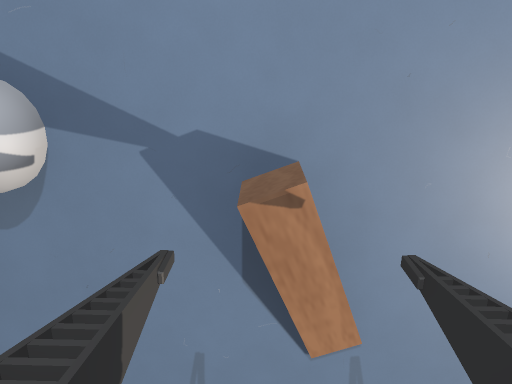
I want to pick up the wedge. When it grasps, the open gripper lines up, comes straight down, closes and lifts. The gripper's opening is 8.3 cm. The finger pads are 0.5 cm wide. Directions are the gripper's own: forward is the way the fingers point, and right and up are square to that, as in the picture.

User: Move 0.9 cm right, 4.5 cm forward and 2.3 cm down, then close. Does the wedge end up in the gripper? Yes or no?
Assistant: Yes
